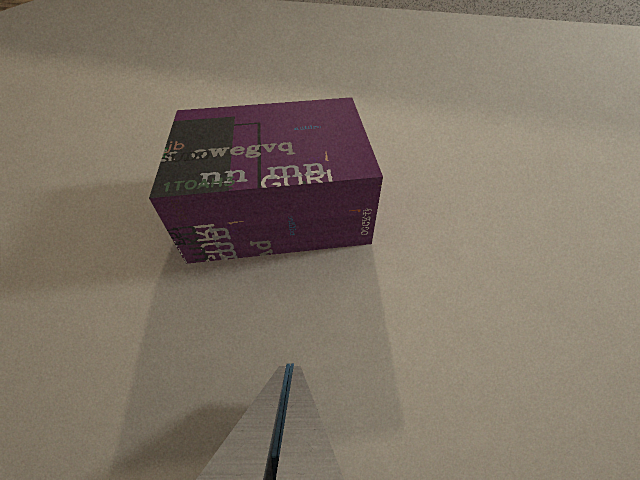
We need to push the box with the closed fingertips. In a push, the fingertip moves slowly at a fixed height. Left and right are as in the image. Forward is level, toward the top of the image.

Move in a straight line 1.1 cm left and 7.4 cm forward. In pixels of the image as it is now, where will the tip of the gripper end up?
[277, 213]

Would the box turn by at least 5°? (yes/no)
no

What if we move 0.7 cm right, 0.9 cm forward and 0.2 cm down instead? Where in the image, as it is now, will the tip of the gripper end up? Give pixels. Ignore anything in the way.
[315, 358]

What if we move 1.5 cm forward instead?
[293, 339]

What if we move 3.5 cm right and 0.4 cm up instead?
[410, 381]
